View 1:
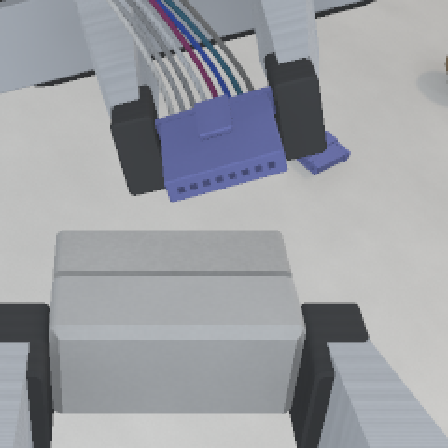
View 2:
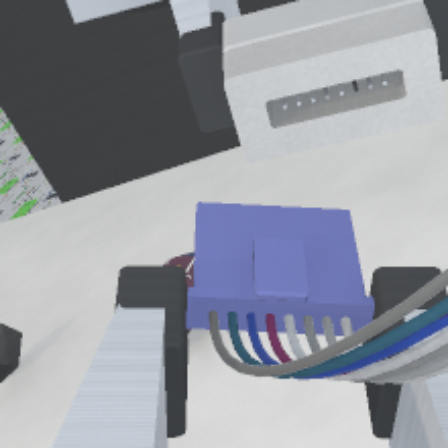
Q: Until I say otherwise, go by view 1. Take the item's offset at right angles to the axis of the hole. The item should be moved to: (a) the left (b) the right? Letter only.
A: a

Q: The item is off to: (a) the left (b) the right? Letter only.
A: b

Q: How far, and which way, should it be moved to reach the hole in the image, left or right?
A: 12.4 mm left

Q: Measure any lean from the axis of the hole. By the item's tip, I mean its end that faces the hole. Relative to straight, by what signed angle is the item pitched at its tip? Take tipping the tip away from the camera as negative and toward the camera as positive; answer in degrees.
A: -2.7°
